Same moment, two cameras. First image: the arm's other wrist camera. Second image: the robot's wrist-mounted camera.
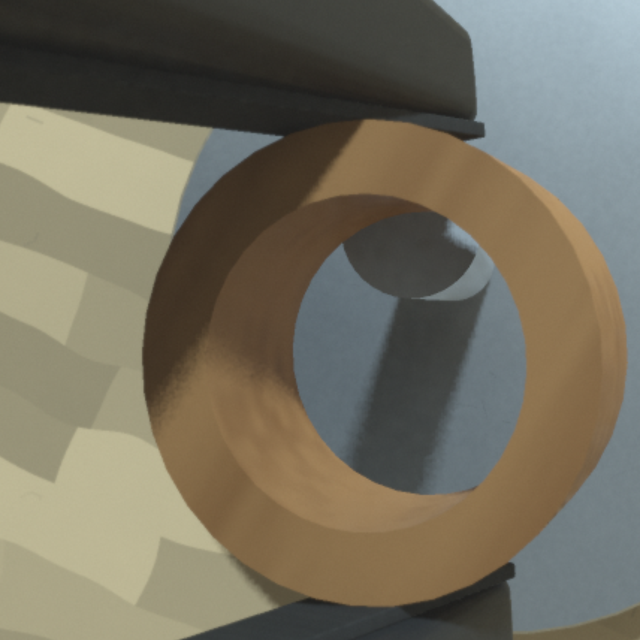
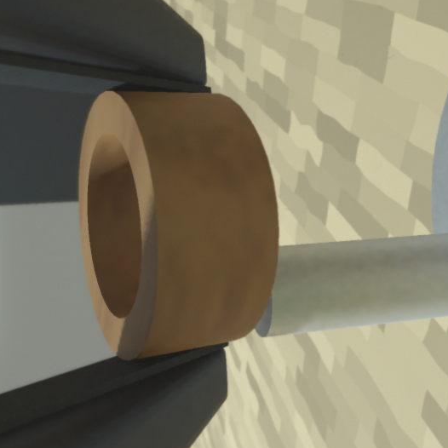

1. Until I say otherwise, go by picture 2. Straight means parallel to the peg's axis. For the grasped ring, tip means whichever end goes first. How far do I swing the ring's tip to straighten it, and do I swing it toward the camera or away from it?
12°, toward the camera
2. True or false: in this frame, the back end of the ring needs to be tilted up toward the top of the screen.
True
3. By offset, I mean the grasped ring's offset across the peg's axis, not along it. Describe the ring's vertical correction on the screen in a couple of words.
Move it down
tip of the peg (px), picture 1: (410, 228)
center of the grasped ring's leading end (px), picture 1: (424, 353)
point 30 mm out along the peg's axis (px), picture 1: (345, 180)
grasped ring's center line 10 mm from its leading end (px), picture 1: (374, 361)
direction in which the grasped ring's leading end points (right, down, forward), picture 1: [0.22, -0.01, 0.98]
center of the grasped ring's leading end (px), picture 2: (215, 216)
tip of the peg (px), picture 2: (257, 292)
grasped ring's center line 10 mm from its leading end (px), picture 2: (132, 223)
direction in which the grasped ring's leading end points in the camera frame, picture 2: [0.89, -0.06, 0.45]
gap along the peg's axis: 4.3 mm
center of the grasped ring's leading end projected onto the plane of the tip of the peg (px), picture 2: (251, 214)
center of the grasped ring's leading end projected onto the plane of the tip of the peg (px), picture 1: (429, 350)
